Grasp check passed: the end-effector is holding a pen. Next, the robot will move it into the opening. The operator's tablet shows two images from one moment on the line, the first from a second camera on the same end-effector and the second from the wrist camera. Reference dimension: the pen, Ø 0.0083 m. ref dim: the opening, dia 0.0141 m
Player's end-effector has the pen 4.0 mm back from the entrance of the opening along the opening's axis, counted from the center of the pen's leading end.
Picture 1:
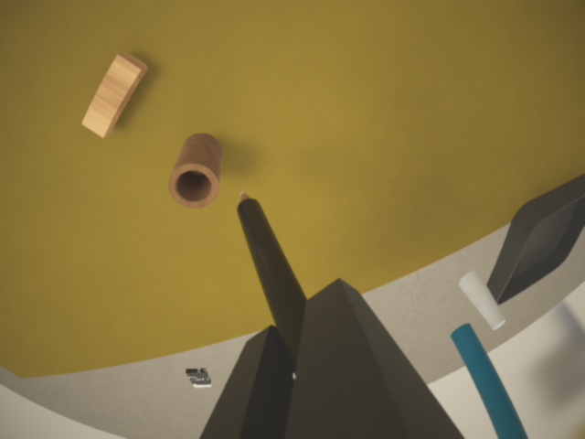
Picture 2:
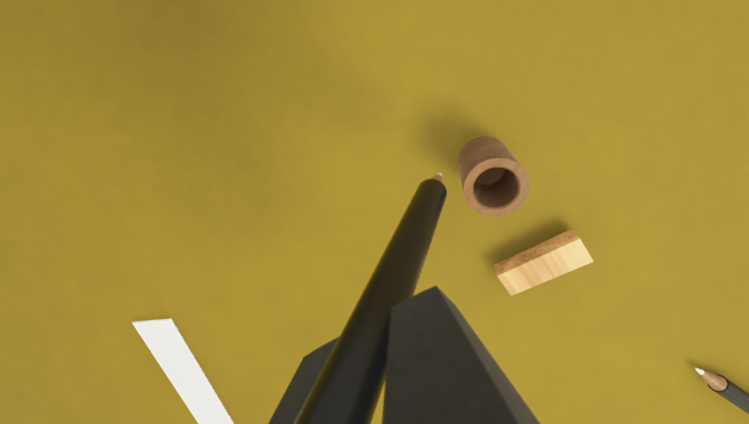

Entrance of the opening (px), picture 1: (193, 187)
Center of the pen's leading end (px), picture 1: (242, 192)
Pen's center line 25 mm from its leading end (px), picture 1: (255, 226)
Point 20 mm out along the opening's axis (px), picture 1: (187, 218)
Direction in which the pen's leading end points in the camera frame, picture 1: [-0.33, -0.50, 0.80]
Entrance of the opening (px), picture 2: (495, 188)
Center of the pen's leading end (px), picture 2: (439, 173)
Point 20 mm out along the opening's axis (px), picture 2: (507, 214)
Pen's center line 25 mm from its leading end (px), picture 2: (424, 210)
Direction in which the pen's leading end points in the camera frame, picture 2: [0.32, -0.47, 0.82]
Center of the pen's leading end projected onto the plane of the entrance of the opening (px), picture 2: (439, 169)
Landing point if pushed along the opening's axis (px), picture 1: (242, 186)
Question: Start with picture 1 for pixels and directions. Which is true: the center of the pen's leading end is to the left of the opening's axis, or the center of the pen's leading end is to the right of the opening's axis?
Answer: Right
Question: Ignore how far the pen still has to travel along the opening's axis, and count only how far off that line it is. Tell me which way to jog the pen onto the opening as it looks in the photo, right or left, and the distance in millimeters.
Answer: Left, 19.0 millimeters
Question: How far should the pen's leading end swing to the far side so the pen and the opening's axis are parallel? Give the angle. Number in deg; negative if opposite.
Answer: -8
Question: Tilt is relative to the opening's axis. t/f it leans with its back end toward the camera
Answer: true
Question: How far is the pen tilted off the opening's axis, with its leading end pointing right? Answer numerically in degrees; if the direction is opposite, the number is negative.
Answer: -7
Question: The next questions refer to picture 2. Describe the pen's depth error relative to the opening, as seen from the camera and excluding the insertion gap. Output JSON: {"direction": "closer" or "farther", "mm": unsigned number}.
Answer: {"direction": "closer", "mm": 11.2}
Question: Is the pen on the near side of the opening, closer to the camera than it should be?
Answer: Yes
